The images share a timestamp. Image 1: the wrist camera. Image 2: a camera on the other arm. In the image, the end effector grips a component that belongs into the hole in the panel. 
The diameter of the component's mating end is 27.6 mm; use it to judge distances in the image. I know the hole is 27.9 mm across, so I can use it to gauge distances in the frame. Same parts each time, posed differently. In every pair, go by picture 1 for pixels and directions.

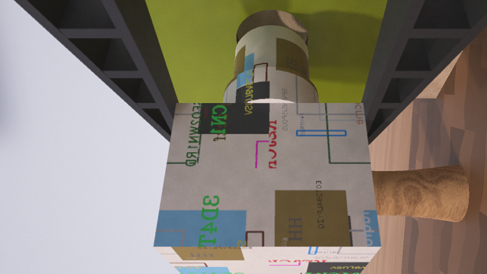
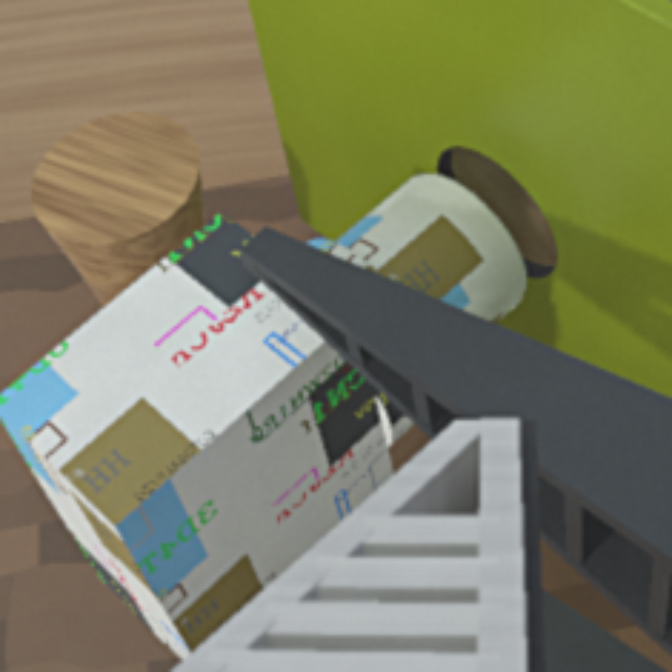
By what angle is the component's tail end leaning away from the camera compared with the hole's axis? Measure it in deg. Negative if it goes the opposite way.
0.0

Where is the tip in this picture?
(272, 53)

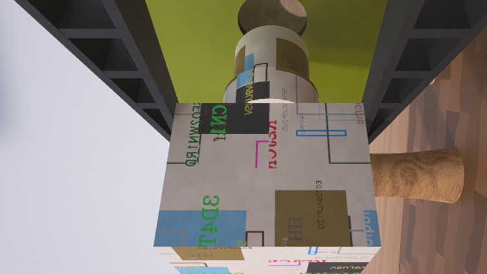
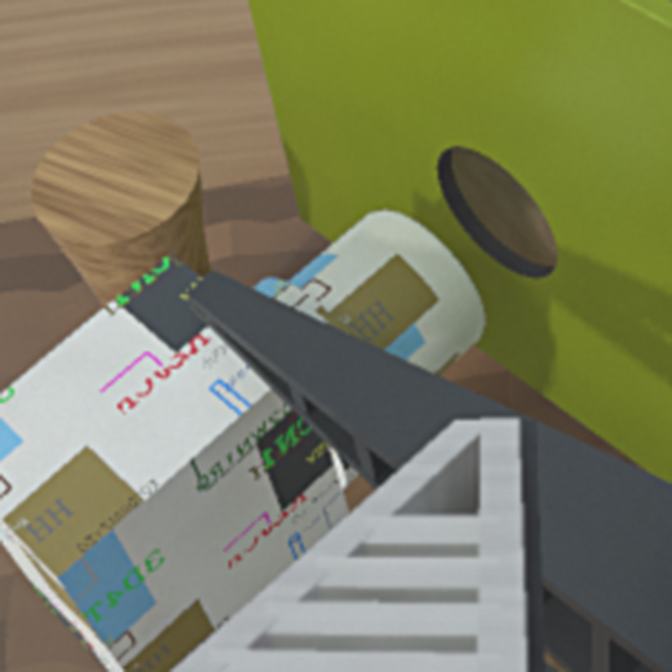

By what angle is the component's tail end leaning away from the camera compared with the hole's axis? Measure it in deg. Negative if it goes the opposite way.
0.0

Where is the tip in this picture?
(272, 53)

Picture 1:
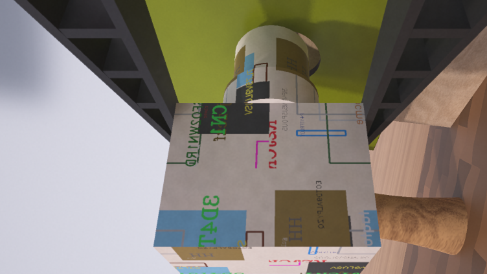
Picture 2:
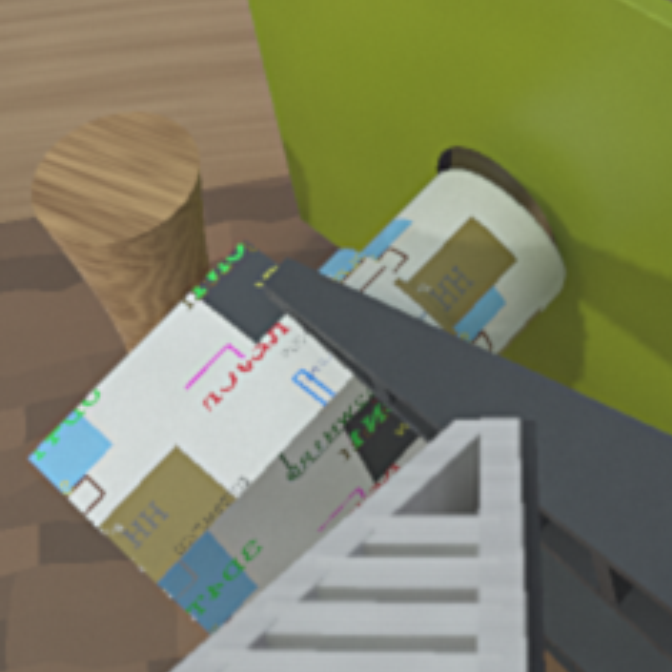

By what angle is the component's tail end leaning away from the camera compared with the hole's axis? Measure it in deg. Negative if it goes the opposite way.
-1.6

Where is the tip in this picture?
(272, 53)

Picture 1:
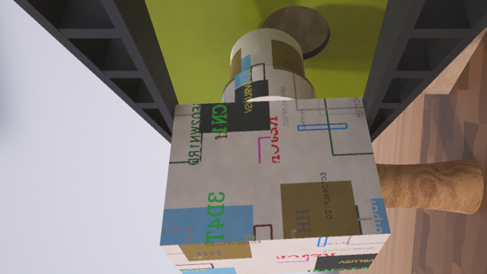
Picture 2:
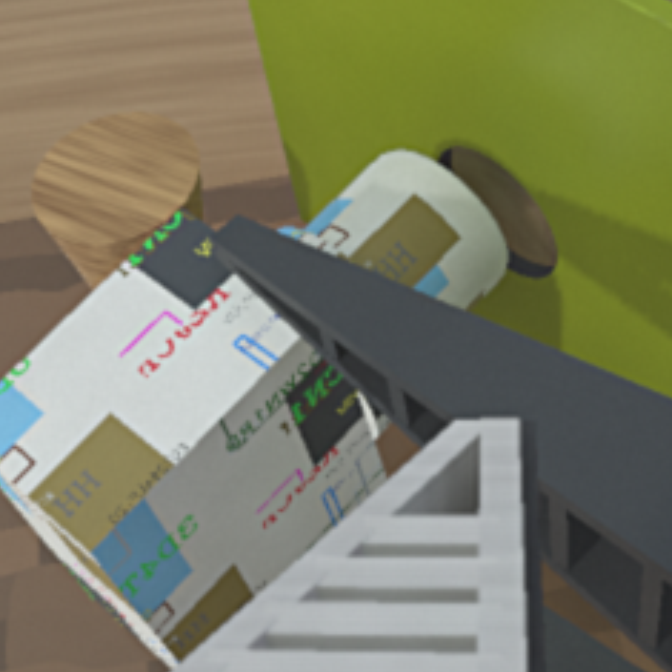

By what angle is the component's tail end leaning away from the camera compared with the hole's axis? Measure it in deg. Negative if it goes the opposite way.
-3.0

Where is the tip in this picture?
(266, 56)

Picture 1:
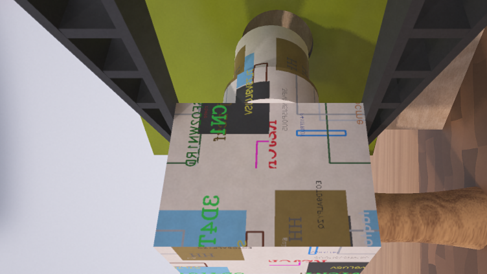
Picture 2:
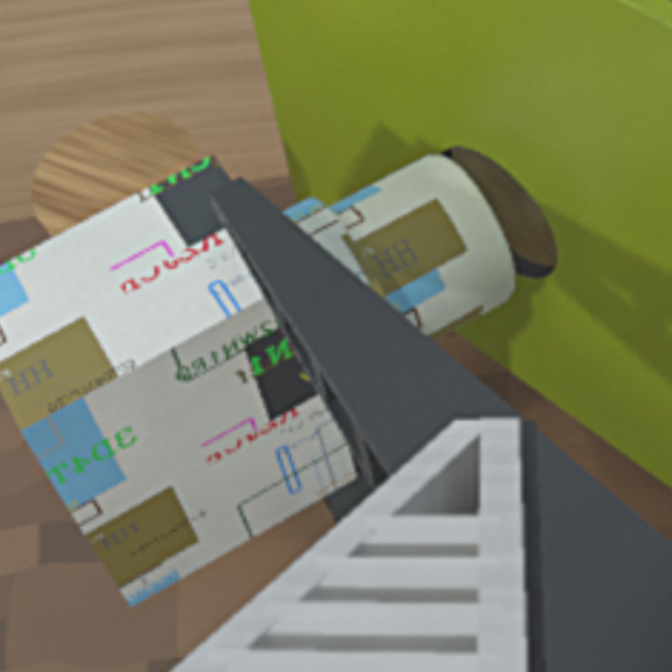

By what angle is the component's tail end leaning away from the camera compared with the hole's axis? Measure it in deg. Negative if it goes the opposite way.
14.3

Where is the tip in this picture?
(272, 53)
